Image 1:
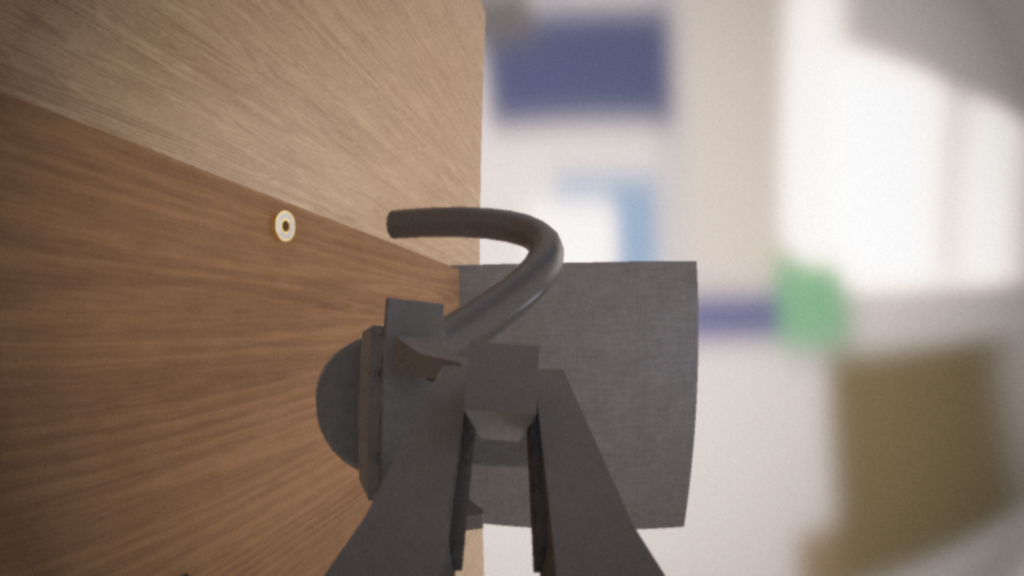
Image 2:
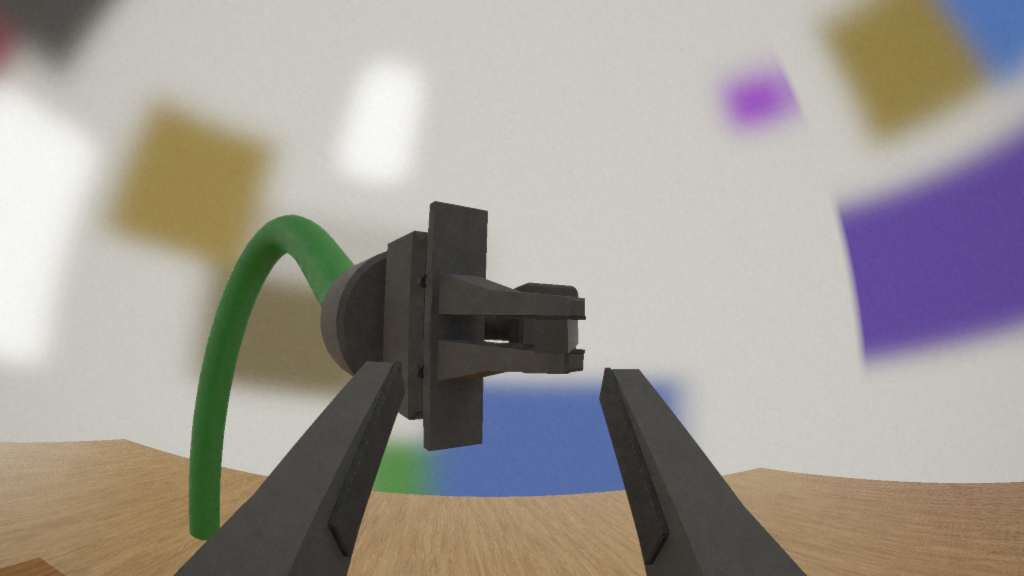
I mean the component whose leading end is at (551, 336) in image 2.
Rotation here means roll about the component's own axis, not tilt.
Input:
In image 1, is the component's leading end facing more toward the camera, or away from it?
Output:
Away
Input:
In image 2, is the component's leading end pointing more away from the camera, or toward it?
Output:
Toward
